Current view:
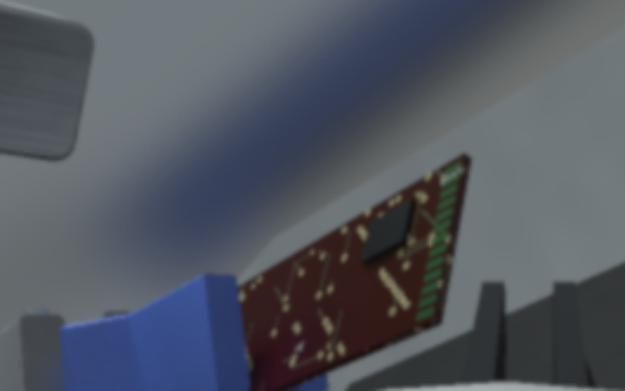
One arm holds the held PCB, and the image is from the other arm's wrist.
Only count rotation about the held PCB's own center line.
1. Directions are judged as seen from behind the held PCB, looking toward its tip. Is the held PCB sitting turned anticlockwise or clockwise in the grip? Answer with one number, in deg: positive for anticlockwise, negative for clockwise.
24

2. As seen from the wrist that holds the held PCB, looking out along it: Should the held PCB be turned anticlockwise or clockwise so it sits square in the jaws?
clockwise
